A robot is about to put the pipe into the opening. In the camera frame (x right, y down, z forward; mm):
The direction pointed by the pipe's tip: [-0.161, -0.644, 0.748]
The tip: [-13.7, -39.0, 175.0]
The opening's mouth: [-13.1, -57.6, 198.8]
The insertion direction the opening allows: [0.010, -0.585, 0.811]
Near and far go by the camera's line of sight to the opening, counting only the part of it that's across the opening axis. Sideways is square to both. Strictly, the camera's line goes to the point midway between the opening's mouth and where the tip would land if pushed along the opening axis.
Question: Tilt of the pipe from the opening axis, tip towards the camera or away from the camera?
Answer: Towards
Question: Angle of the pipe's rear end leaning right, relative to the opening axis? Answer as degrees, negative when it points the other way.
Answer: 11
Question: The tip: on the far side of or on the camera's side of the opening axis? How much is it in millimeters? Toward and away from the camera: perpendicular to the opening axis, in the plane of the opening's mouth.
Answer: Far side, 1 mm
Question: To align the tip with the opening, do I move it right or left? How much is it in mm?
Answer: 0 mm
